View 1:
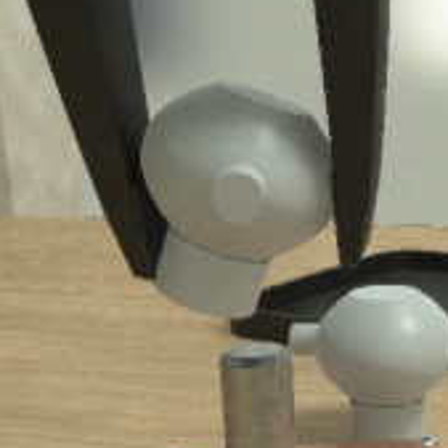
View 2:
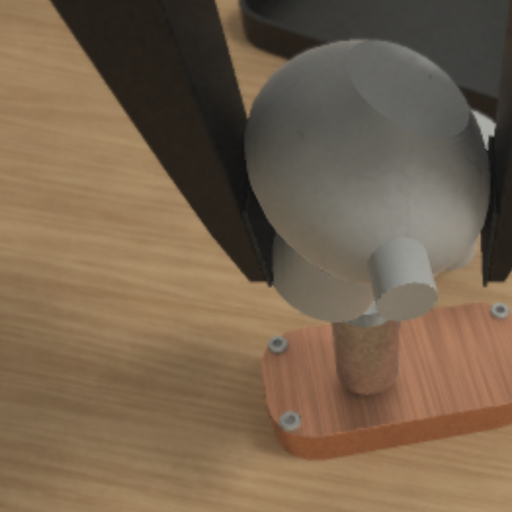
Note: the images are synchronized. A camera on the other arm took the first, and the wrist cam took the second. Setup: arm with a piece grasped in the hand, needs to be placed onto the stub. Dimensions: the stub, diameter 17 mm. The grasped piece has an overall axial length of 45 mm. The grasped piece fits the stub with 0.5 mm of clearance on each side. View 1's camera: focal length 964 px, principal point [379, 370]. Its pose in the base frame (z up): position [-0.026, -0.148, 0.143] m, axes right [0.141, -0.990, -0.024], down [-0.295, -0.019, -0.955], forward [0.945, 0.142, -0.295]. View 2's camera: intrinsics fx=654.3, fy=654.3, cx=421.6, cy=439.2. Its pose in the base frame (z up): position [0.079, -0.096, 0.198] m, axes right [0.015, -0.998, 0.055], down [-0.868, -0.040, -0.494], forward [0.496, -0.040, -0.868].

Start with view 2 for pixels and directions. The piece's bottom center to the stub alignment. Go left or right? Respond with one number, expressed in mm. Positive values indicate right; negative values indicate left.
9.1
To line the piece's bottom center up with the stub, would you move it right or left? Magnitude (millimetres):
Right, 9.1 mm
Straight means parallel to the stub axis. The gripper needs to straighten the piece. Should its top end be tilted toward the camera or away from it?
away
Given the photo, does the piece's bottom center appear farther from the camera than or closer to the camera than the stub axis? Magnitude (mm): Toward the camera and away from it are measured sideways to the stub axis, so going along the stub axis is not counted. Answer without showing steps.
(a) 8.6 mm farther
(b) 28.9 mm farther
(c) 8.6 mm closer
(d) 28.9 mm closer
c
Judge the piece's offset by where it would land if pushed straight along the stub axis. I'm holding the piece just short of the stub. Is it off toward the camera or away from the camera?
It's off toward the camera.
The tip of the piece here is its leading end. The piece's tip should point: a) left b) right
b
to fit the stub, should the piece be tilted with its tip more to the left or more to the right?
right
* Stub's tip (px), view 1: [254, 349]
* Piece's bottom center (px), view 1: [204, 296]
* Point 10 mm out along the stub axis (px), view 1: [252, 307]
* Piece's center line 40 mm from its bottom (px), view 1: [259, 120]
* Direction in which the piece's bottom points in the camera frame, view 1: [-0.34, 0.88, 0.32]
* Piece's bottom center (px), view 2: [322, 277]
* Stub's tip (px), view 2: [365, 292]
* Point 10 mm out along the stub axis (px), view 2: [364, 261]
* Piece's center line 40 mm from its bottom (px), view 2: [398, 113]
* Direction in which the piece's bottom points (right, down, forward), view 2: [-0.42, 0.45, 0.79]
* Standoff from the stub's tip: 14.7 mm
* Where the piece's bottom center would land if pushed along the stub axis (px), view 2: [327, 323]
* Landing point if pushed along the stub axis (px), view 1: [209, 360]
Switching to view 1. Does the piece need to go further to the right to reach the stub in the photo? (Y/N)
Y
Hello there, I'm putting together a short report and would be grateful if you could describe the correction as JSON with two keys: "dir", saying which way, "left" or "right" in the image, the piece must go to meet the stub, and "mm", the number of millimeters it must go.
{"dir": "right", "mm": 10.5}
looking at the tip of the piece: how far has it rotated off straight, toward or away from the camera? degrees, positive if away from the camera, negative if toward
+7°
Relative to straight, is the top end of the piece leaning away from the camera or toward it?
It leans 7 degrees toward the camera.
